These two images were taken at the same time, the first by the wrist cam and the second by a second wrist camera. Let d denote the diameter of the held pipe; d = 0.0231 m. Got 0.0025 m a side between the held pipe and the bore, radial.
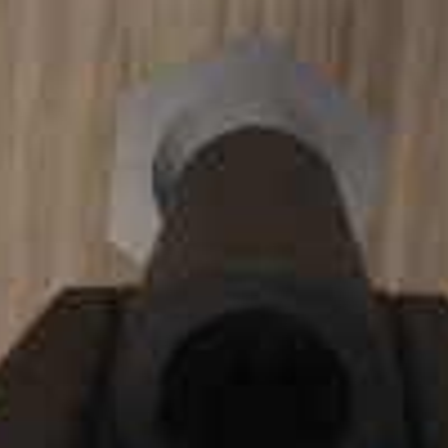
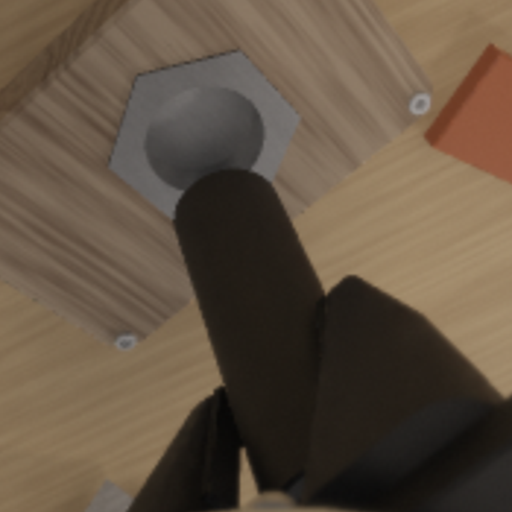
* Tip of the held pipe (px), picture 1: (256,211)
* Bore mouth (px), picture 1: (242,179)
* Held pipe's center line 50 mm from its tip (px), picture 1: (255,315)
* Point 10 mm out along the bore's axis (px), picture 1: (241,191)
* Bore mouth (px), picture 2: (206,141)
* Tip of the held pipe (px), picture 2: (227,215)
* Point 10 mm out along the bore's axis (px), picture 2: (215,165)
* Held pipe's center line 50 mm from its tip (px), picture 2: (295,384)
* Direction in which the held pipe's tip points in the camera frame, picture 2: [-0.28, -0.65, 0.71]
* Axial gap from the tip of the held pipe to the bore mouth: 0.027 m
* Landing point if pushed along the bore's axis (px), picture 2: (200,149)
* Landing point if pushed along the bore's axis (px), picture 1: (257,176)
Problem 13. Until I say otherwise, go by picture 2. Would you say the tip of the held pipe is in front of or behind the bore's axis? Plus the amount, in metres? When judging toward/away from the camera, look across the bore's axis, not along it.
Behind, 0.001 m
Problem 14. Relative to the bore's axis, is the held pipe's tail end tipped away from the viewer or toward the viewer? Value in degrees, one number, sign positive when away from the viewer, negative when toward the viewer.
0
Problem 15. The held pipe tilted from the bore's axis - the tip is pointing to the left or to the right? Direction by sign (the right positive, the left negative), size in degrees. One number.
0
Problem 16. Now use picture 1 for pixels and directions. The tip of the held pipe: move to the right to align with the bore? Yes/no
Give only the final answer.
No
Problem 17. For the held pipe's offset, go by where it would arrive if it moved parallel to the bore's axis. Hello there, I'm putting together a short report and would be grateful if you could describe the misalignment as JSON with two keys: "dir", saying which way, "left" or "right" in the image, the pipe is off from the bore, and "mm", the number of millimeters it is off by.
{"dir": "right", "mm": 2}
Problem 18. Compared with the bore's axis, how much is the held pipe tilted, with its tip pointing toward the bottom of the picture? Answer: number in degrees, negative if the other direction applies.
0
